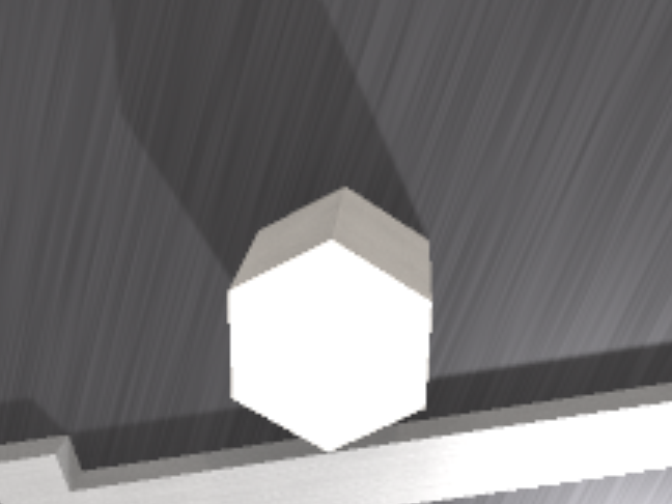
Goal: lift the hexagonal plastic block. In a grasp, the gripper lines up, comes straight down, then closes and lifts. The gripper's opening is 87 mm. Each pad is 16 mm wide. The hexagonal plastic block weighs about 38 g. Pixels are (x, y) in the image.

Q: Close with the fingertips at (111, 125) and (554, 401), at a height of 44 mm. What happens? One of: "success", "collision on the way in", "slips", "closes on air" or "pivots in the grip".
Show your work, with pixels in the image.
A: Way in: clear.
Between the pads: nothing. They close 5 mm short of it.
Answer: closes on air
